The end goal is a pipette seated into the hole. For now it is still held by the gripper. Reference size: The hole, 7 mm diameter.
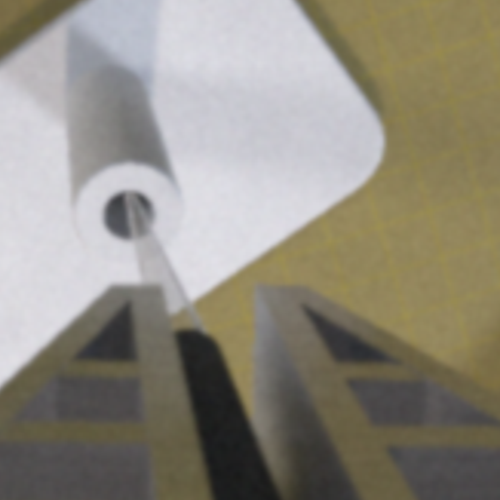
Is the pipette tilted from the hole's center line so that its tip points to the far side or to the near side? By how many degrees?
1° to the far side
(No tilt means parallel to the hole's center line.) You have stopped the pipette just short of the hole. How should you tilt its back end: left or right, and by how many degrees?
Left, 2°
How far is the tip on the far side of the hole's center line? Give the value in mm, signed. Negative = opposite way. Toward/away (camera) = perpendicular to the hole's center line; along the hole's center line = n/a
-4.2
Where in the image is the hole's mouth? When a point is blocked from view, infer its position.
(128, 215)
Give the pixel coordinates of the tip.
(129, 194)
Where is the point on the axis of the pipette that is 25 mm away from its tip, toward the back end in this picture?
(155, 270)
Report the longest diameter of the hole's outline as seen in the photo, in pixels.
54
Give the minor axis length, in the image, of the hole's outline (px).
50
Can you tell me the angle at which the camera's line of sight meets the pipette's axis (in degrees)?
20
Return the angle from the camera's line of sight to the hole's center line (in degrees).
21
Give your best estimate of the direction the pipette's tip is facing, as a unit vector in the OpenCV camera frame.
[-0.06, -0.20, 0.98]
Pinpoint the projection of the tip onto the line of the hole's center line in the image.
(131, 226)
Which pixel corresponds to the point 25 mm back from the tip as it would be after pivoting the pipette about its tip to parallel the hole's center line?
(146, 275)
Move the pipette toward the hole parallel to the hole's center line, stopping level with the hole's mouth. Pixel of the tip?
(127, 184)
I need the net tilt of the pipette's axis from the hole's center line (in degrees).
3
